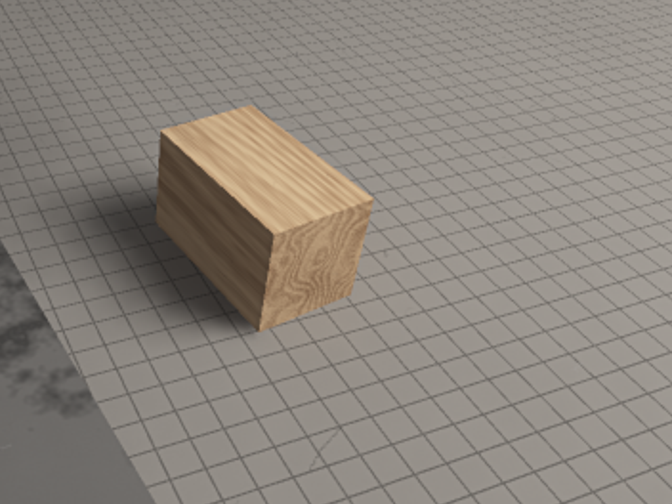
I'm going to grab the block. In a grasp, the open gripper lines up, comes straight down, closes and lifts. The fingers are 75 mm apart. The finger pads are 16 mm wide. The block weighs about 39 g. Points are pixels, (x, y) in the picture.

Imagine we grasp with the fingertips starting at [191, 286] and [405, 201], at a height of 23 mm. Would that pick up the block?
Yes
